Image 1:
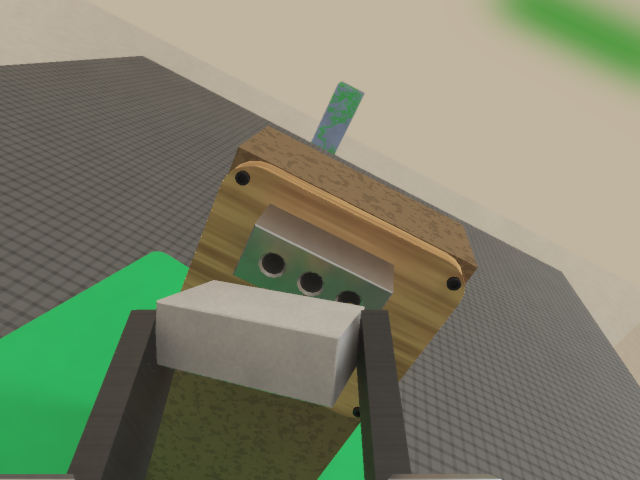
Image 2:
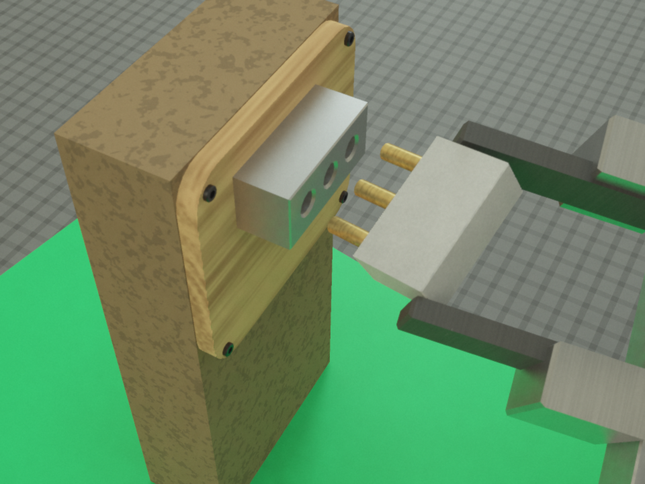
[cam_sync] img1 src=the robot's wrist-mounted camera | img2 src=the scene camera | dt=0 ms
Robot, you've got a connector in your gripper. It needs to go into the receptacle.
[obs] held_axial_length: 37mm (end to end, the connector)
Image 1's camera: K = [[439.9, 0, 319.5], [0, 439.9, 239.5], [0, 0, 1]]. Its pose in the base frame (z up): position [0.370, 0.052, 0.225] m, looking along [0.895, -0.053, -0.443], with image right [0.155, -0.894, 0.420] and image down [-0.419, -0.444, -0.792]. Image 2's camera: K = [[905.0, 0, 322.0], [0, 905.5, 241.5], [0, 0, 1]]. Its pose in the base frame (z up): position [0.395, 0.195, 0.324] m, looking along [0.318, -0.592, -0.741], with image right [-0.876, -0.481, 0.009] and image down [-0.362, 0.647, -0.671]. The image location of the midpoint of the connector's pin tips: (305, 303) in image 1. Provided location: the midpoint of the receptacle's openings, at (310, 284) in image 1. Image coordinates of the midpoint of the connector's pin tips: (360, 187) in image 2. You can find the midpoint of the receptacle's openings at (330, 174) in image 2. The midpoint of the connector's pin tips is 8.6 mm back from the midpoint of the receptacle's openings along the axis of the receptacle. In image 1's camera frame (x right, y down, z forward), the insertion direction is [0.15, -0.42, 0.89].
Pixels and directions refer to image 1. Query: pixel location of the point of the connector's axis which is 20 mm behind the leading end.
(275, 325)
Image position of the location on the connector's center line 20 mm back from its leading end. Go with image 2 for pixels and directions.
(418, 214)
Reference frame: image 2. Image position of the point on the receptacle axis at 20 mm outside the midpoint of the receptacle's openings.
(399, 201)
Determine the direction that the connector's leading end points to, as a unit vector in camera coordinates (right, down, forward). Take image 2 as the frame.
[-0.69, -0.37, 0.62]
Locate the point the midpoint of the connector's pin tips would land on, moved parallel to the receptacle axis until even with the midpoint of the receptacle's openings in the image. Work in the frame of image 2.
(331, 176)
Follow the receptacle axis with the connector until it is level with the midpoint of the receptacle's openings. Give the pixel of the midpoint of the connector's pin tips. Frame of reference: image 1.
(310, 287)
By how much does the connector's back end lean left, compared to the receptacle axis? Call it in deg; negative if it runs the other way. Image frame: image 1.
14
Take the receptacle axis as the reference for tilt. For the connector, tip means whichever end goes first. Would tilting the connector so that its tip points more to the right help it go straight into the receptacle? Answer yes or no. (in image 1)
no
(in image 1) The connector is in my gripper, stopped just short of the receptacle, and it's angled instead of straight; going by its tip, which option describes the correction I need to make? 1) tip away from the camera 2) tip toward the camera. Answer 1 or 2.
2
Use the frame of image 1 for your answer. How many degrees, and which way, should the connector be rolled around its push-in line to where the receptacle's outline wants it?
24° clockwise.
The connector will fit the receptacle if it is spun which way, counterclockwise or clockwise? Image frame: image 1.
clockwise
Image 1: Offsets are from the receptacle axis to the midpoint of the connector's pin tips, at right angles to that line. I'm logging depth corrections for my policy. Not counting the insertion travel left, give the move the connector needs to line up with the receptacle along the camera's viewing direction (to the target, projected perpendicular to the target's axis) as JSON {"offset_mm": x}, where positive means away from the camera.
{"offset_mm": -1}
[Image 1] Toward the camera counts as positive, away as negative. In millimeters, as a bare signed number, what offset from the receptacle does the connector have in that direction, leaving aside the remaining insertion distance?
-1
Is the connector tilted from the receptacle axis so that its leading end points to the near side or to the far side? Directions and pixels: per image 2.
Far side
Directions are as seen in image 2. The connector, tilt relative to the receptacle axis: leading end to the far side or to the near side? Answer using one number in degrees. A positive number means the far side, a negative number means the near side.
20
